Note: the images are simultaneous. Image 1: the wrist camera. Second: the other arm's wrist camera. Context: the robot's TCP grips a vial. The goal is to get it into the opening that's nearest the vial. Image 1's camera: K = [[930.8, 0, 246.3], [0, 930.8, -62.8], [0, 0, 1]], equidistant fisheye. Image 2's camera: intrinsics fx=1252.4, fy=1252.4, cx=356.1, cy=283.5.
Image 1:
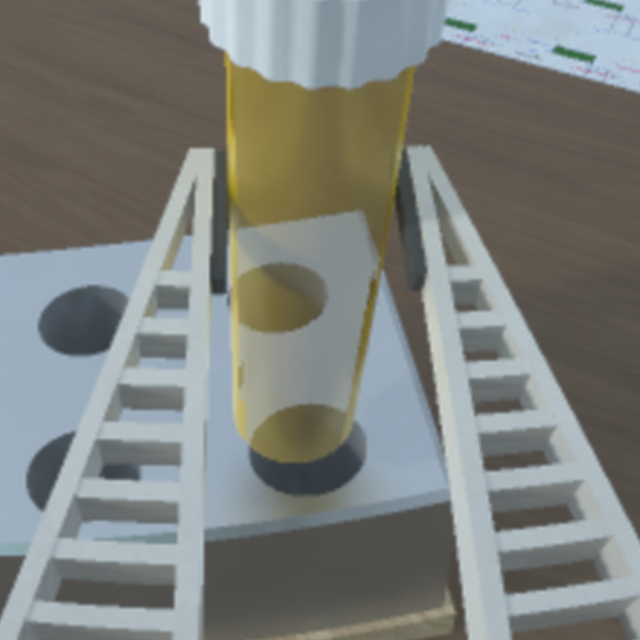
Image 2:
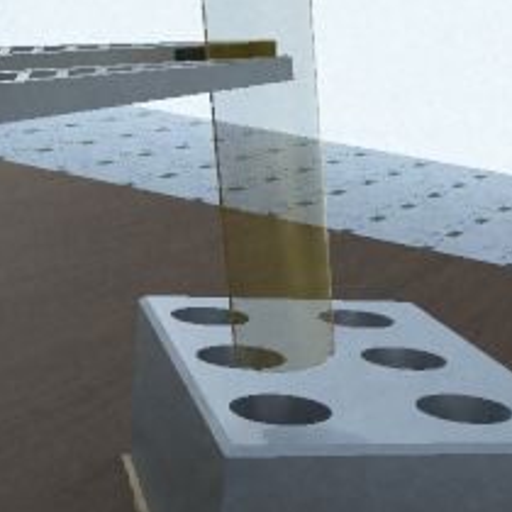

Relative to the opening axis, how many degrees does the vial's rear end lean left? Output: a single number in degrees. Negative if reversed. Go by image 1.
-5
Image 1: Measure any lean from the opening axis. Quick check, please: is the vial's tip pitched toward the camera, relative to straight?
No
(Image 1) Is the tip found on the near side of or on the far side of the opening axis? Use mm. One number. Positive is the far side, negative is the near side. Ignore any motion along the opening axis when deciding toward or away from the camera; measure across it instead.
0
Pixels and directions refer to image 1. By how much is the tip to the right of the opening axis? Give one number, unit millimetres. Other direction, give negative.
-2
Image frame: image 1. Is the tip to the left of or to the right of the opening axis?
Left
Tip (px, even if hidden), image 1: (294, 412)
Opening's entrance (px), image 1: (307, 448)
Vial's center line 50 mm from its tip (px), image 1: (307, 249)
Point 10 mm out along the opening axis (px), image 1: (305, 418)
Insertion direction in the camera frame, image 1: [0.09, 0.91, 0.39]
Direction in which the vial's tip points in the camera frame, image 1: [0.00, 0.84, 0.54]
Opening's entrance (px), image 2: (280, 409)
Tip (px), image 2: (285, 355)
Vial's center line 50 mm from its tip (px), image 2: (266, 129)
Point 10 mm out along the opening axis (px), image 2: (284, 365)
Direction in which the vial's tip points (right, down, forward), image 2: [0.06, 0.95, 0.31]
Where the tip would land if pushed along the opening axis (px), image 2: (281, 406)
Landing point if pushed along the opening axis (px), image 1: (297, 447)
